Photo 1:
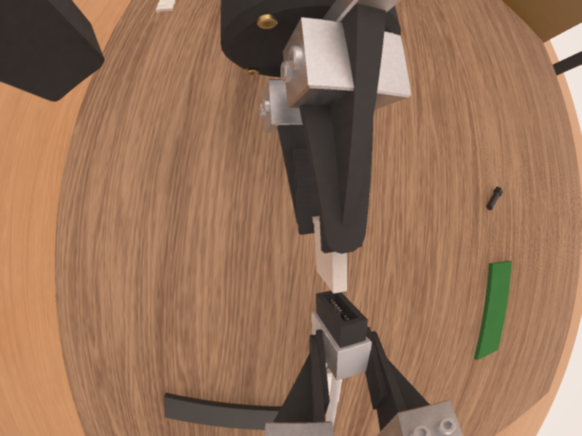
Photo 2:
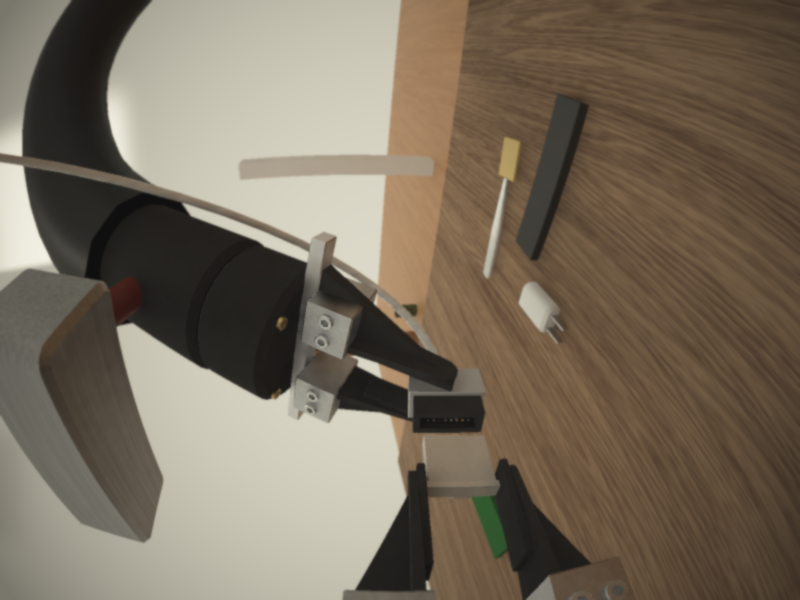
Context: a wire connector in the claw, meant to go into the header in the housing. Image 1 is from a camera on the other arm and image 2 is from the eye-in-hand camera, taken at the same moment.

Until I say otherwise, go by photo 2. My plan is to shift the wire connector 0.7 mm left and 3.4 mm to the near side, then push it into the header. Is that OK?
Not yet. That move goes the wrong way. Twist the wire connector 4 deg counterclockwise, as seen from its back end. Shift the wire connector 0.7 mm left and 3.4 mm to the far side. Then push it straight in.
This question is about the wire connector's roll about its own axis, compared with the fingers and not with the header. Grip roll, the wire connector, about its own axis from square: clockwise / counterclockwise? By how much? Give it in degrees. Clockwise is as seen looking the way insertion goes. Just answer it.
clockwise, 4 deg
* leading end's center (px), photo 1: (330, 280)
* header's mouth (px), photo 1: (339, 305)
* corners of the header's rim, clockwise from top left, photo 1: (322, 294), (335, 292), (358, 317), (344, 321)
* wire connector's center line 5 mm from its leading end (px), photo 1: (330, 267)
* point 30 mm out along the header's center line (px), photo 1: (339, 224)
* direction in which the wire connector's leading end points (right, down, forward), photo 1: [0.07, 0.98, 0.18]
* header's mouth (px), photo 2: (448, 423)
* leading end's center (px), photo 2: (453, 439)
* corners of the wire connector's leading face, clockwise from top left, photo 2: (423, 433), (483, 434), (480, 444), (422, 443)
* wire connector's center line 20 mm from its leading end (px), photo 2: (462, 490)
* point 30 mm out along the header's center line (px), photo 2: (458, 495)
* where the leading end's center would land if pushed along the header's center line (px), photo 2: (449, 416)
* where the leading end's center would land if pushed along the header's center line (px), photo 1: (330, 307)
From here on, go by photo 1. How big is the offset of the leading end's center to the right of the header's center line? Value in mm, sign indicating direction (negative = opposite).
-3.1
